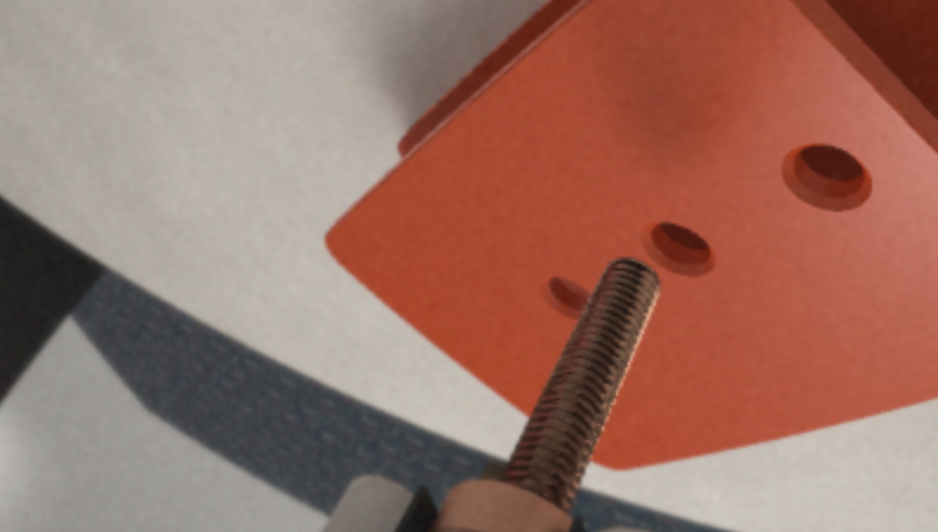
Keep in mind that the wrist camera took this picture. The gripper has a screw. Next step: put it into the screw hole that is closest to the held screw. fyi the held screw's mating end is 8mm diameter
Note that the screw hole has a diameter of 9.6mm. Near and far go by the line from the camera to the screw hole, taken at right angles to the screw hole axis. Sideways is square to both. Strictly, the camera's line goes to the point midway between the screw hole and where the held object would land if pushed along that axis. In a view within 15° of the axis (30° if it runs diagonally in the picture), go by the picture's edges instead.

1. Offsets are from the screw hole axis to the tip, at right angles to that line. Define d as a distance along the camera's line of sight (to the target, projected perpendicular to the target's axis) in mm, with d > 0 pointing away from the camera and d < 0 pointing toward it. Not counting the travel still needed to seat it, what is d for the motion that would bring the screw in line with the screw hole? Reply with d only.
9.9
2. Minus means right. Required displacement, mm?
-3.8 mm
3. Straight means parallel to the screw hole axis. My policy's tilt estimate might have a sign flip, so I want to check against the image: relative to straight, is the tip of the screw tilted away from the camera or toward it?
The tip is tilted away from the camera.
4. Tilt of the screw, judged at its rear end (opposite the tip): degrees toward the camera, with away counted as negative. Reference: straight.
17°
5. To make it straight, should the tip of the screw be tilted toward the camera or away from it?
The tip should be tilted 17° toward the camera.
